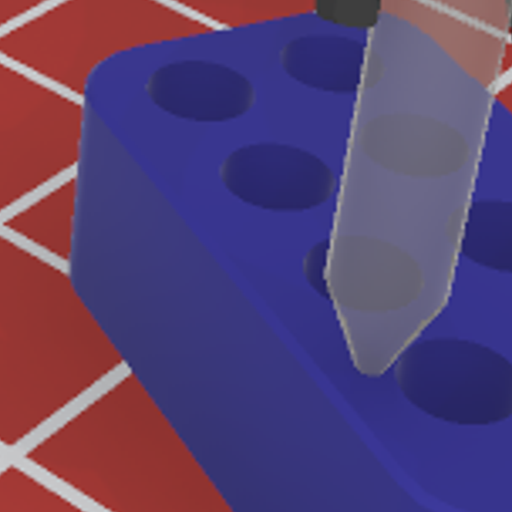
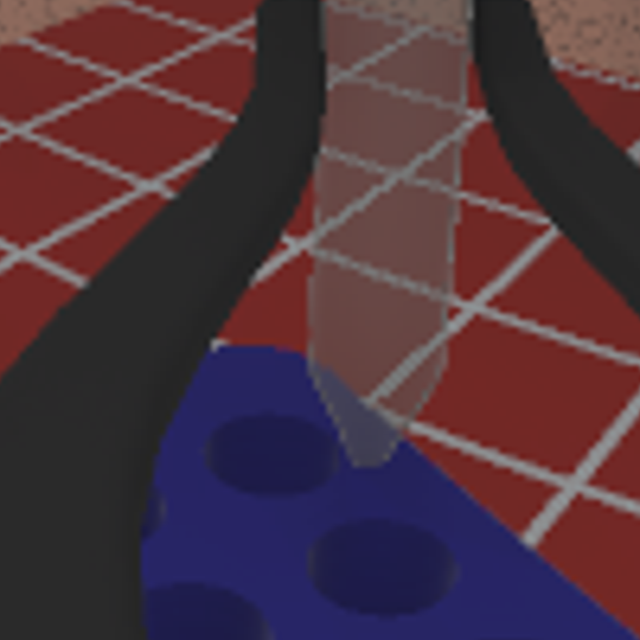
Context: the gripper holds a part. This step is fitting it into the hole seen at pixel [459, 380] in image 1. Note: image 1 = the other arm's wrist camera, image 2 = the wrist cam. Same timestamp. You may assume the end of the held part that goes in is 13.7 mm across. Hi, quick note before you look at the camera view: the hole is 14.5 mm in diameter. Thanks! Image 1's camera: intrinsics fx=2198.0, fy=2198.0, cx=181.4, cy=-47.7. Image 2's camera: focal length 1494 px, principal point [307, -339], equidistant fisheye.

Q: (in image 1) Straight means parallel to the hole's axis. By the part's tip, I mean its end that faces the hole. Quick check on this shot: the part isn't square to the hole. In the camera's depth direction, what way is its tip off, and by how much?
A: Away from the camera, 2°

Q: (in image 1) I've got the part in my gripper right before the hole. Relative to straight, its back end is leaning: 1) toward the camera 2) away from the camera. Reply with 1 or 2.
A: 1

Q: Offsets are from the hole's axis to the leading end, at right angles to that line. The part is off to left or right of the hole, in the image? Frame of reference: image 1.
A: Left
